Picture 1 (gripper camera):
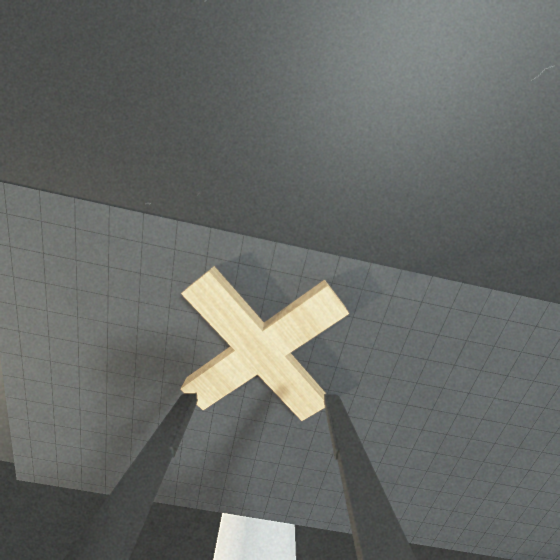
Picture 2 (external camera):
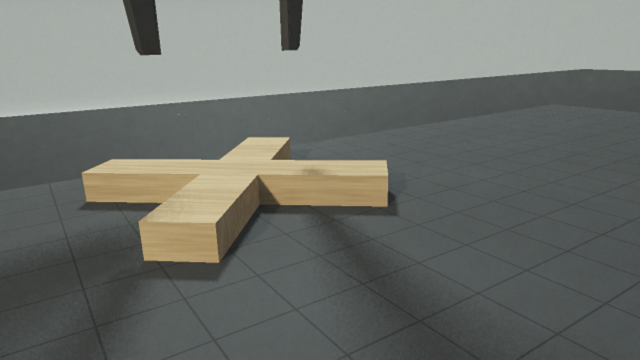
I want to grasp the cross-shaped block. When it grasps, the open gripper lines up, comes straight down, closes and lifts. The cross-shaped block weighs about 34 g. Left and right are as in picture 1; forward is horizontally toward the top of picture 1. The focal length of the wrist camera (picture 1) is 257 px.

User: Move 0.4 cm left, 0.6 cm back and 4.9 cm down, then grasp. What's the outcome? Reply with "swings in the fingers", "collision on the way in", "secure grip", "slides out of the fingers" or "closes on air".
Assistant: secure grip
